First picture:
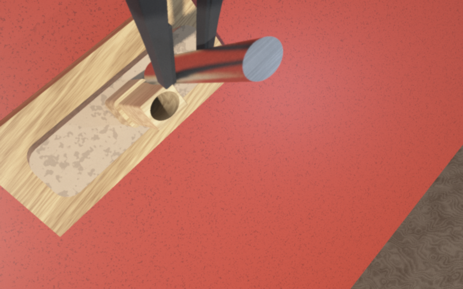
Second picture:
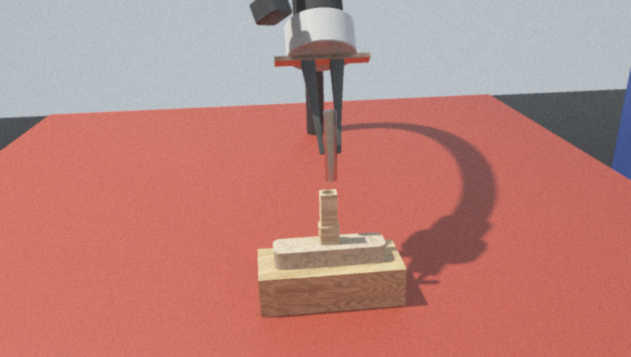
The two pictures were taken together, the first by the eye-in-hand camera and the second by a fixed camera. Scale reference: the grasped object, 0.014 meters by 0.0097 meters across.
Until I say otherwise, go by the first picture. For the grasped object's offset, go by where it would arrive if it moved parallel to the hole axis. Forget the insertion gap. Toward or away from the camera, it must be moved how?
Away from the camera
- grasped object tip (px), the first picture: (158, 70)
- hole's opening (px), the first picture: (165, 106)
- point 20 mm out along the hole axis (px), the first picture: (182, 107)
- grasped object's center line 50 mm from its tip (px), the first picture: (211, 64)
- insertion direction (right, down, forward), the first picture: [-0.49, -0.13, 0.86]
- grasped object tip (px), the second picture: (331, 180)
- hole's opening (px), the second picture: (328, 192)
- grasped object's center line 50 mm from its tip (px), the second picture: (330, 137)
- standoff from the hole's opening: 7.8 mm
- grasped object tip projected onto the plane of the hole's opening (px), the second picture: (331, 186)
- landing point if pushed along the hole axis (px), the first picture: (152, 71)
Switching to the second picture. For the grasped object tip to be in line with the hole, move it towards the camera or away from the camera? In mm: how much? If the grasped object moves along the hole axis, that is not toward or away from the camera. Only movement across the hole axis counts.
towards, 15.9 mm
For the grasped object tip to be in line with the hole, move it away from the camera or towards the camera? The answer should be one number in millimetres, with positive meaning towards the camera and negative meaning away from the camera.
15.9
